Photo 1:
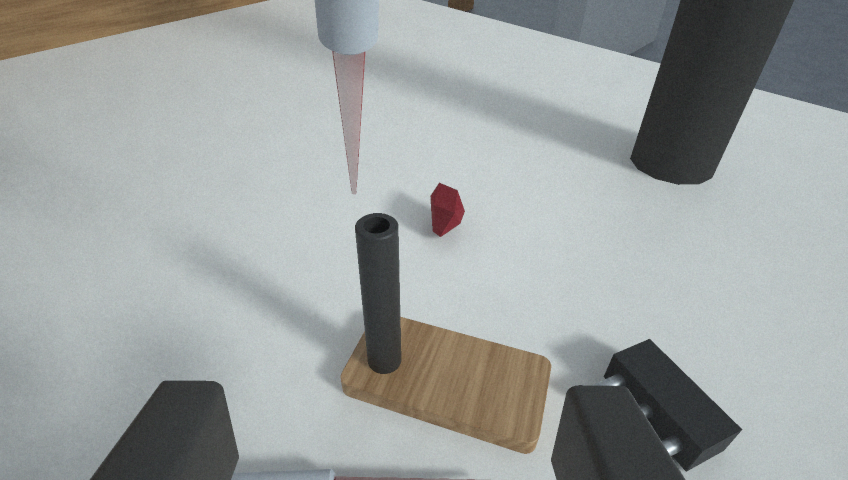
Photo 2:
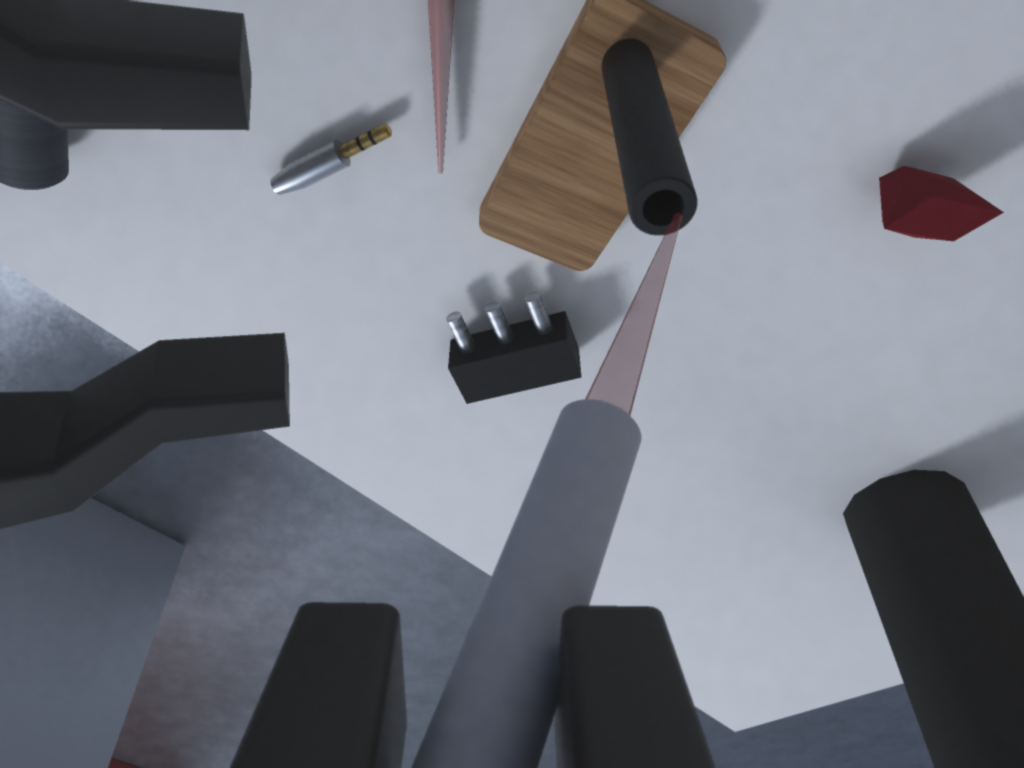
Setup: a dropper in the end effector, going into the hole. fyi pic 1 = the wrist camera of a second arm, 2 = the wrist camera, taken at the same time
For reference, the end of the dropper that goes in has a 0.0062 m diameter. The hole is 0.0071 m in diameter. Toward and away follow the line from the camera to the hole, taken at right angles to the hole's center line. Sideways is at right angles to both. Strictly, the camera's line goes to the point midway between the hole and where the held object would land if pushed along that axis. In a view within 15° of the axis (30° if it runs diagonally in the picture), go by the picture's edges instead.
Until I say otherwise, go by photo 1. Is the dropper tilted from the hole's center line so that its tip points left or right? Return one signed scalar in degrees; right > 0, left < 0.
-2

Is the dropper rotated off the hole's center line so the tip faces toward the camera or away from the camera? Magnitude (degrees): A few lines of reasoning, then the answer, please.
If it were straight, the dropper would be seen about 56° from end-on
It's seen about 36° from end-on
Its back end leans 56 - 36 = 20° toward the camera, so its tip points away from the camera
Answer: 20° away
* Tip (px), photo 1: [353, 192]
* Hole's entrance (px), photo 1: [376, 225]
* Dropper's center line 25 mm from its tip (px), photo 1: [351, 121]
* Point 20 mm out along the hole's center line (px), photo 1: [372, 159]
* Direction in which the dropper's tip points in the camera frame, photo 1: [-0.09, 0.50, 0.86]
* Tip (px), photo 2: [678, 216]
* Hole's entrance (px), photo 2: [663, 208]
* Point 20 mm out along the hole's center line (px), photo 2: [681, 278]
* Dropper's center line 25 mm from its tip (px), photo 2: [640, 317]
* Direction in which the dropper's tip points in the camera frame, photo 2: [0.34, -0.69, 0.64]
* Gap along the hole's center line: 10.7 mm
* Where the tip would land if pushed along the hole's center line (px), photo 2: [668, 180]
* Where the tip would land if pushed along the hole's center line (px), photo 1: [357, 226]
